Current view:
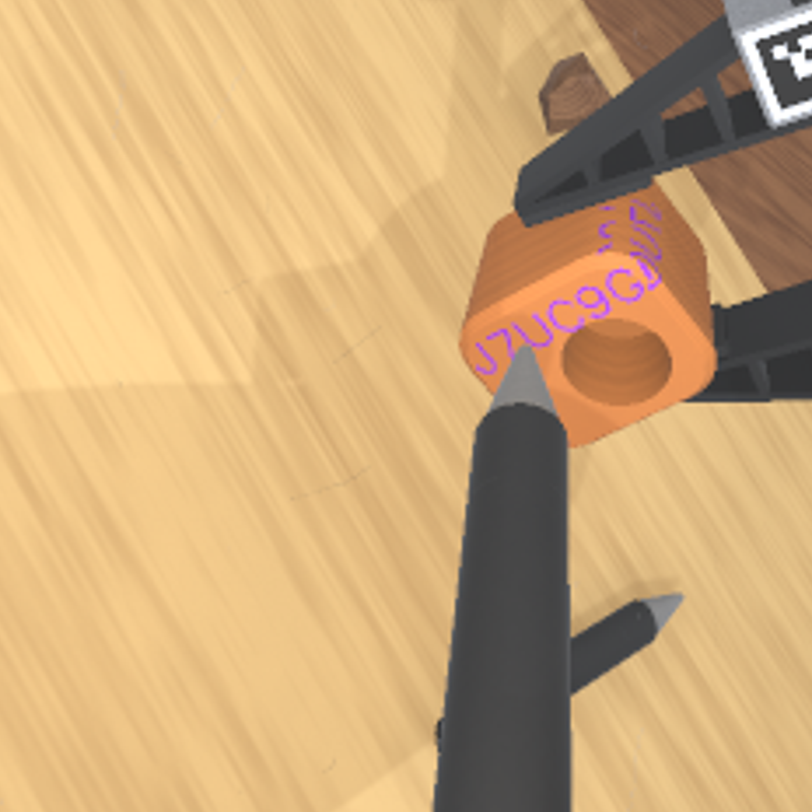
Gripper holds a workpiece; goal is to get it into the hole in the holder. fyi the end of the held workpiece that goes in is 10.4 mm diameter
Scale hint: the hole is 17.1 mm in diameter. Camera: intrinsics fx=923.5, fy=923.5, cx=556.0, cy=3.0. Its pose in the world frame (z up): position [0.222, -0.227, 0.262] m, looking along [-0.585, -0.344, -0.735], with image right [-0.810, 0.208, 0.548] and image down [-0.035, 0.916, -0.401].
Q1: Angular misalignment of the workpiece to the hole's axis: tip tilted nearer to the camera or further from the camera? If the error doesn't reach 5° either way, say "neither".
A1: neither
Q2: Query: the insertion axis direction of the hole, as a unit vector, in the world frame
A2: [-0.60, -0.64, -0.48]
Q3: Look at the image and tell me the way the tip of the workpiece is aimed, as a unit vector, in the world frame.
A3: [-0.54, -0.63, -0.56]
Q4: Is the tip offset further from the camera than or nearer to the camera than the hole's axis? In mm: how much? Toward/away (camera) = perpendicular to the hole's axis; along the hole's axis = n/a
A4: nearer, 11 mm
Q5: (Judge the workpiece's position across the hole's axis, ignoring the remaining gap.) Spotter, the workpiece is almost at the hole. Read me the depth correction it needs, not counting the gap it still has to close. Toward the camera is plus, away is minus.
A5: -11 mm
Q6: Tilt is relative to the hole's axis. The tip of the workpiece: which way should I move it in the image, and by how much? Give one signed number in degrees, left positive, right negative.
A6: -5°
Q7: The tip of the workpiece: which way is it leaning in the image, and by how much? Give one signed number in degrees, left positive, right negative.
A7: 5°
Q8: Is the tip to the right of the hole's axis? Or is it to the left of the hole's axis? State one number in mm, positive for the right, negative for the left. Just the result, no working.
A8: -13
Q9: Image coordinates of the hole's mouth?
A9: (616, 363)
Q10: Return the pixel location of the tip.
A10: (525, 350)
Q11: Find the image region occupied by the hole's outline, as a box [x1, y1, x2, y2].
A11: [561, 319, 671, 405]
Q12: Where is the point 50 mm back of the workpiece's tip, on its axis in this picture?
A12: (506, 739)
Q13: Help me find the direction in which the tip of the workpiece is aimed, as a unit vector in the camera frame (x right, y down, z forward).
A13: [0.00, -0.33, 0.94]
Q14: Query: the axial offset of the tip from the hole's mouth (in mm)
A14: 11 mm
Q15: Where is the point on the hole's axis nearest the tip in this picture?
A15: (613, 421)
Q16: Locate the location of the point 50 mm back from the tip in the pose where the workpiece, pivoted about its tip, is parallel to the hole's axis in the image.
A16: (456, 753)
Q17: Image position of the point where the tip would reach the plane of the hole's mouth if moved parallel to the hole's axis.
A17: (534, 296)
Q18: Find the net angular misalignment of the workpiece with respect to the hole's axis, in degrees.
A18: 6°
